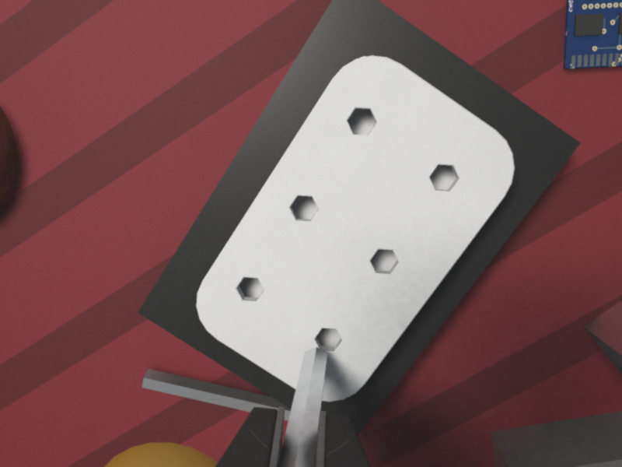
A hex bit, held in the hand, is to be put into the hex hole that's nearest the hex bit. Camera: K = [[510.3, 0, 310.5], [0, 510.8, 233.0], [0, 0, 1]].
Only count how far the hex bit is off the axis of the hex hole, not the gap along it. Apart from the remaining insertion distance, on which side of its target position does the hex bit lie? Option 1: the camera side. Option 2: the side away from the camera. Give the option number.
2
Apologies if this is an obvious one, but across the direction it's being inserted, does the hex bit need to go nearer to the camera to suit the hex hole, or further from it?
nearer
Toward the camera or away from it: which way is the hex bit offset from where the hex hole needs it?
Away
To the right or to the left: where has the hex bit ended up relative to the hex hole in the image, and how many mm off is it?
To the left, 3.7 mm
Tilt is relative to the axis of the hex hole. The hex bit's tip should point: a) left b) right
a
